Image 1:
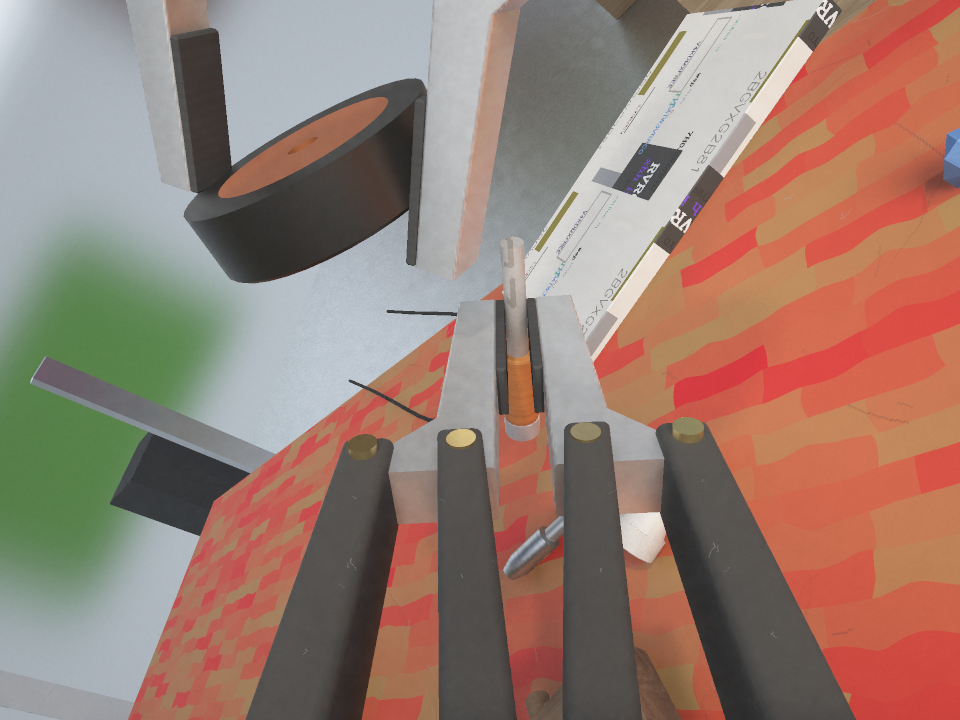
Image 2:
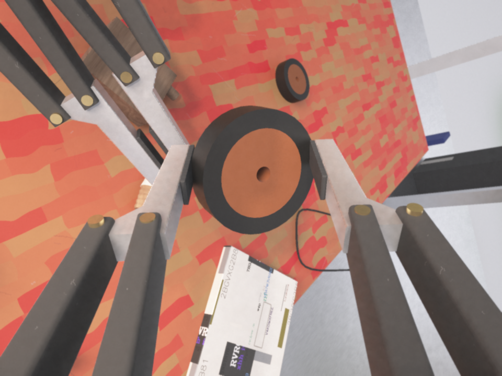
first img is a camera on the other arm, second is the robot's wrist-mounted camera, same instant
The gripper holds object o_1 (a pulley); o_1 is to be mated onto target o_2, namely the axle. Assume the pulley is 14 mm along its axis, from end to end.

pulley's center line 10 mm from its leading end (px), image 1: (314, 164)
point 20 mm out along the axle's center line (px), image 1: (506, 148)
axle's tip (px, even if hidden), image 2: (178, 191)
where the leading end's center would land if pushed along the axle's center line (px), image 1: (350, 249)
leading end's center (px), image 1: (340, 208)
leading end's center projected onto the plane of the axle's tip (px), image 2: (244, 158)
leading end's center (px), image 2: (247, 166)
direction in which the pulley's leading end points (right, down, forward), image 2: [-0.48, -0.28, 0.83]
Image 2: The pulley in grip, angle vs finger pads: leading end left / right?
left
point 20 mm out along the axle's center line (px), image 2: (176, 212)
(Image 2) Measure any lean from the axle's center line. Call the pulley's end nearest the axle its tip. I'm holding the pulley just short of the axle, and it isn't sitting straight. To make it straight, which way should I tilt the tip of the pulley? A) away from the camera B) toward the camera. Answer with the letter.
B
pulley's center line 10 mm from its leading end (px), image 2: (258, 171)
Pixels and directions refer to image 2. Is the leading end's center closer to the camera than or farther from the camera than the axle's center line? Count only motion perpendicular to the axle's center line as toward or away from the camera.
closer
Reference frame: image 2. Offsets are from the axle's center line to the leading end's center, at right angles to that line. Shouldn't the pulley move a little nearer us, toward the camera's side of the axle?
No
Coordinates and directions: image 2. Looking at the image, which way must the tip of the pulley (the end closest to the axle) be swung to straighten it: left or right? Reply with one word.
right
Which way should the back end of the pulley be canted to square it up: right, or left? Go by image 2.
It should be canted left.
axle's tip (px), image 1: (511, 242)
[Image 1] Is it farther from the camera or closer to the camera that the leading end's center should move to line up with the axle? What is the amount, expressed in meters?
closer, 0.0061 m
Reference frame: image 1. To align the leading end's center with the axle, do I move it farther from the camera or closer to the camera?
closer
